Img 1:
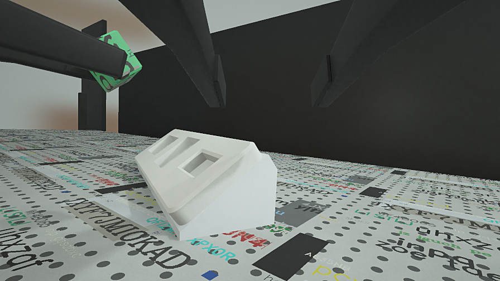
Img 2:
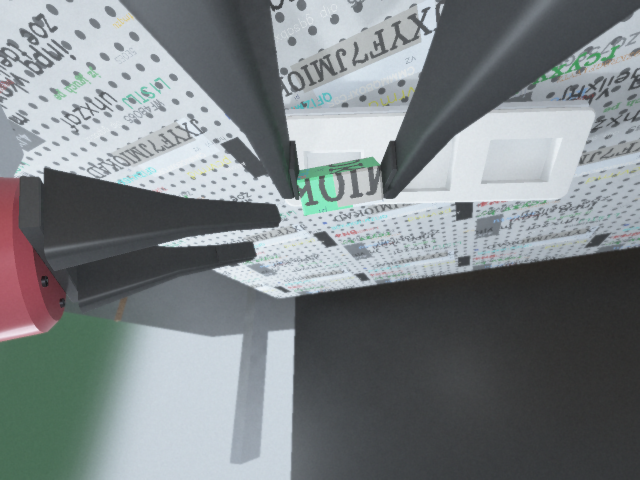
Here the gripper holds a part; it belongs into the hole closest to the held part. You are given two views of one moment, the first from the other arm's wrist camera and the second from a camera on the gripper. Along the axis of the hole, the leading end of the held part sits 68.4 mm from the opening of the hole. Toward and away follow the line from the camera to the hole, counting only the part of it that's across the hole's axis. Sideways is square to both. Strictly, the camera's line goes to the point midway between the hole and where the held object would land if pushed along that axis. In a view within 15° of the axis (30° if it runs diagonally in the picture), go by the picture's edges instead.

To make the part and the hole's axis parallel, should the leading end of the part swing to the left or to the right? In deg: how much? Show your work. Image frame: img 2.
Leading end at x=338, y=179
20 mm back along its center line: x=340, y=190
If it were straight, that would be at x=340, y=190
The difference has a component of 0.1 px to the right
At about 2.25 px/mm, that's 0.1 / 2.25 = 0.0 mm
Its rear end leans asin(0.0 / 20) = 0° that way
Final answer: 0°

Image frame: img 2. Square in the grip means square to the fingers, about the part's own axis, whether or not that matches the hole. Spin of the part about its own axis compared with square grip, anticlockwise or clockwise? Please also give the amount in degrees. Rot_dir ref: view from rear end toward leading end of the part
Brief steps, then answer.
Across its leading end, its midline runs from x=304, y=185 to x=372, y=173
Square in the fingers, that would run from x=304, y=179 to x=372, y=179
So it's rolled about 10° anticlockwise
Final answer: anticlockwise, 10°

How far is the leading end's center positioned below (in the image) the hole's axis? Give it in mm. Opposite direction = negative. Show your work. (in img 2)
Leading end at x=338, y=179, hole at x=333, y=166
Gap along the axis ≈ 68.4 mm
Pushed straight in, it lands at x=333, y=156
Its miss has a component of 10.6 px toward the top of the picture
Scale that way ≈ 1.39 px/mm
Offset = 10.6 / 1.39 = 7.6 mm
Final answer: -7.6

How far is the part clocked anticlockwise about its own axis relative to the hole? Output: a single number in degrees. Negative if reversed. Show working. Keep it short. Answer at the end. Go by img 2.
Across its leading end, its midline runs from x=304, y=185 to x=372, y=173
Matched to the hole, that would run from x=304, y=180 to x=372, y=178
So it's rolled about 9° anticlockwise
Final answer: 9
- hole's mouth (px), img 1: x=198, y=161
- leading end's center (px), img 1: x=123, y=81
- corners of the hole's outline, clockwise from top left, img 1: x=179, y=166, x=200, y=150, x=219, y=157, x=195, y=176
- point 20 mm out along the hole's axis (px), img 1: x=181, y=139
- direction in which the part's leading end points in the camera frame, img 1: [0.48, 0.80, 0.35]
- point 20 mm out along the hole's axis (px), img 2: x=335, y=172
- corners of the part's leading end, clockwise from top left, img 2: x=302, y=171, x=370, y=158, x=373, y=187, x=307, y=198
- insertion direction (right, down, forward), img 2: [0.00, -0.44, 0.90]
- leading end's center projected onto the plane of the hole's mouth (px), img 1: x=189, y=168

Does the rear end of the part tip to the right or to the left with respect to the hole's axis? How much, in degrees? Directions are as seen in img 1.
0°

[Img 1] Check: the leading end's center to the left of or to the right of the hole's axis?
left

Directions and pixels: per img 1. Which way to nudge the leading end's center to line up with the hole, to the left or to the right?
right
